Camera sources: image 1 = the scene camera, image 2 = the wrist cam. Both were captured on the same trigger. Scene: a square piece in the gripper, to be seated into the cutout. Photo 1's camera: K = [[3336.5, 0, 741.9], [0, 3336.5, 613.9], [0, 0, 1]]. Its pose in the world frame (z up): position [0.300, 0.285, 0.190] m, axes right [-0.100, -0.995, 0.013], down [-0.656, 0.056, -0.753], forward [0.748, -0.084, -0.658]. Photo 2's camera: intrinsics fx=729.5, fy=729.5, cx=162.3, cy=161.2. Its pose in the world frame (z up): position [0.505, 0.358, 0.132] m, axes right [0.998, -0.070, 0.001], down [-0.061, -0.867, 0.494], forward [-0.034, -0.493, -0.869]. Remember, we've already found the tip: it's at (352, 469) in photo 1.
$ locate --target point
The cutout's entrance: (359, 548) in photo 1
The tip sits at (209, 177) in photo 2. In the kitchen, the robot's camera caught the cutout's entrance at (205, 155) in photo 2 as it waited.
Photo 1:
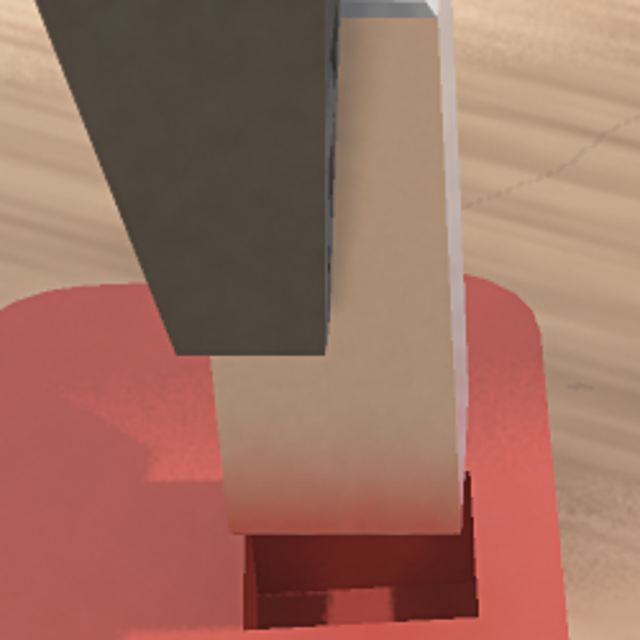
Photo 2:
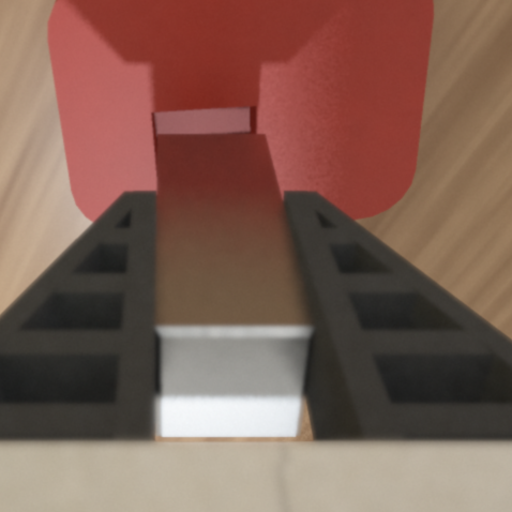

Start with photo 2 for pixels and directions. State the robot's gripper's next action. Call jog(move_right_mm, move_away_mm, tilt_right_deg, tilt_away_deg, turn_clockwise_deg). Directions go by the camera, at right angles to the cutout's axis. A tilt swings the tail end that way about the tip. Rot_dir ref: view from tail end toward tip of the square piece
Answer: jog(-0.2, 0.1, 0, 0, -4)
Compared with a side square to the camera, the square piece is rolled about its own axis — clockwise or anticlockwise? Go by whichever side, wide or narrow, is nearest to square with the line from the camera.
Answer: Clockwise
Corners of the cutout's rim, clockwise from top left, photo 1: (245, 482), (470, 471), (479, 617), (242, 630)
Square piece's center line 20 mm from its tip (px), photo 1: (337, 261)
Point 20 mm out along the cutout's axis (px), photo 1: (343, 349)
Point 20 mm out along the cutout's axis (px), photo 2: (212, 216)
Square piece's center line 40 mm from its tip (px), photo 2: (227, 343)
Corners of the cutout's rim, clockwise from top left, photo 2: (151, 112), (256, 106), (257, 195), (158, 201)
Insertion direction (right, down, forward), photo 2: [0.00, -0.49, 0.87]
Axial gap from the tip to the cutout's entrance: 8.1 mm
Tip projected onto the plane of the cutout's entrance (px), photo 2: (206, 154)
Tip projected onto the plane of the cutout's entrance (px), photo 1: (358, 547)
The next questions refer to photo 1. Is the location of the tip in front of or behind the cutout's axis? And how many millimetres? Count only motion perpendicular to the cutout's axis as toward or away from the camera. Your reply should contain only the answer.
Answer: Behind, 0.2 mm
